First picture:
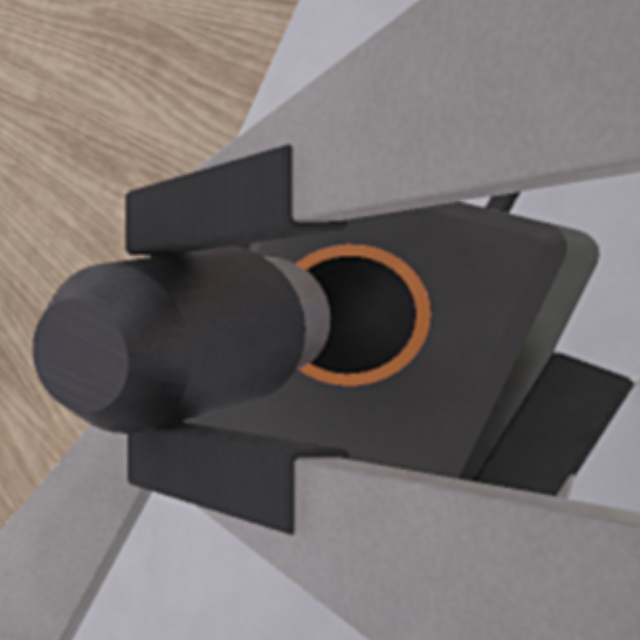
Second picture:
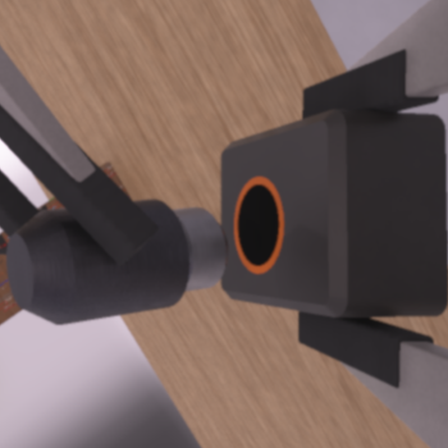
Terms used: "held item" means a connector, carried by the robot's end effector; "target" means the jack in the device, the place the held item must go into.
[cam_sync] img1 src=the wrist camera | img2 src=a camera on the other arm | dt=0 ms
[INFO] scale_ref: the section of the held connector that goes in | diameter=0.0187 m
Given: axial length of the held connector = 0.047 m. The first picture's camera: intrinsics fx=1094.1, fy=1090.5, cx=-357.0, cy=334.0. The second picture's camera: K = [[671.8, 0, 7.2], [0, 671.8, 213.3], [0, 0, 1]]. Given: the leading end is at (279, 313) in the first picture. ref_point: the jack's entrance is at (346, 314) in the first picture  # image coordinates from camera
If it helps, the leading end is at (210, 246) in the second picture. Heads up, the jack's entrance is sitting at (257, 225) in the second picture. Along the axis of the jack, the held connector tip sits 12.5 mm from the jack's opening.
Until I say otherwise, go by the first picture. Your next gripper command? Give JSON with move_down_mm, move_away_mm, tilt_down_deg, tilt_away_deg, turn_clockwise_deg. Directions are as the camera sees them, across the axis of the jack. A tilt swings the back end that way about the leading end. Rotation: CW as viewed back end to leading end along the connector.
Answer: {"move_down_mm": 0.1, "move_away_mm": -5.4, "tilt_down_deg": -8, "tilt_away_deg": -10, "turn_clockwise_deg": 0}
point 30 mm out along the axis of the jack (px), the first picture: (270, 314)
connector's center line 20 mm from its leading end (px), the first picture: (200, 330)
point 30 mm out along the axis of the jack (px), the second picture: (134, 222)
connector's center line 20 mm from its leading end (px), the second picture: (134, 256)
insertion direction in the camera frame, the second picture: [0.99, 0.02, 0.14]
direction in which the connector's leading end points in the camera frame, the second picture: [0.94, -0.10, 0.32]
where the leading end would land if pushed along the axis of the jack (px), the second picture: (261, 246)
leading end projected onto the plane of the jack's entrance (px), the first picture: (309, 314)
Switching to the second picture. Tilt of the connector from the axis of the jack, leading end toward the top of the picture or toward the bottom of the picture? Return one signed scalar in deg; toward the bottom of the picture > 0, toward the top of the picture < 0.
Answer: -7
